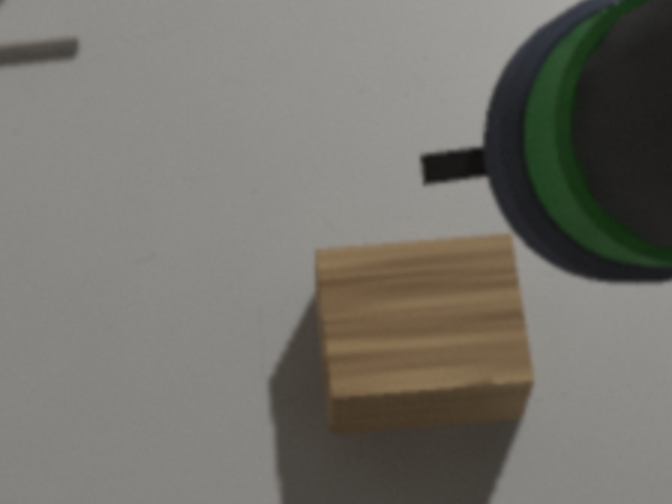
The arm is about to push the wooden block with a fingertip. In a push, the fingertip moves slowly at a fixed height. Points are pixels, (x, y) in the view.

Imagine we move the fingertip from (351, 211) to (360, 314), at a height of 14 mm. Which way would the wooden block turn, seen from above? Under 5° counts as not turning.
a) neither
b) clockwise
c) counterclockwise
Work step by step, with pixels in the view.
In the view, it goes mostly down.
The center of mass is at (420, 334).
The push's line passes left of the center of mass.
Pushing down, left of the center of mass, turns it counterclockwise.
Answer: c
